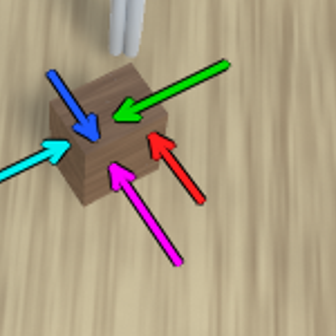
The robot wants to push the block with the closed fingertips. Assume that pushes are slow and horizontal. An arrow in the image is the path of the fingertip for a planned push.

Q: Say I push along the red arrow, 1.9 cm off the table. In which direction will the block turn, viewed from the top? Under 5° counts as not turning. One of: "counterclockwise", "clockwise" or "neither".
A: counterclockwise
